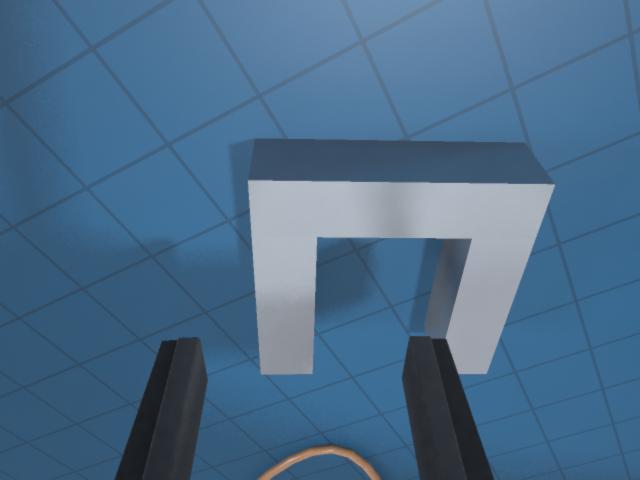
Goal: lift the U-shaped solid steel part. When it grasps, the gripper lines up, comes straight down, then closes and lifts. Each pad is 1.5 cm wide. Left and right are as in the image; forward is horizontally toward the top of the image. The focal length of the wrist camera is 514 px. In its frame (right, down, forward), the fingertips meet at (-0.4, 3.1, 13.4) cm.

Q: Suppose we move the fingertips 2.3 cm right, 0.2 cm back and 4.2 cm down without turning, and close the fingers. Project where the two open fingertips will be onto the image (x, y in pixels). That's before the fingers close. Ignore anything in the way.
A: (296, 257) and (454, 257)

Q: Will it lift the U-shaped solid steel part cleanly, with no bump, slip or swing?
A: No

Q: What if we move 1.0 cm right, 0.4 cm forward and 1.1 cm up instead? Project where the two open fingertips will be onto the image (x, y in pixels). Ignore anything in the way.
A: (236, 383) and (454, 381)

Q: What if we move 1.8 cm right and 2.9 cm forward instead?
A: (265, 275) and (494, 274)

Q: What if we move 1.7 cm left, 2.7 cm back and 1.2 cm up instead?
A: (150, 458) and (341, 455)

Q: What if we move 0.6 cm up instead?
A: (200, 378) and (408, 376)

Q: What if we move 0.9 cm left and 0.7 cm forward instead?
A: (164, 340) and (372, 338)

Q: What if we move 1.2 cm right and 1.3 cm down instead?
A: (255, 321) and (441, 320)

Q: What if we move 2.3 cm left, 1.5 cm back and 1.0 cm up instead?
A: (118, 428) and (318, 426)
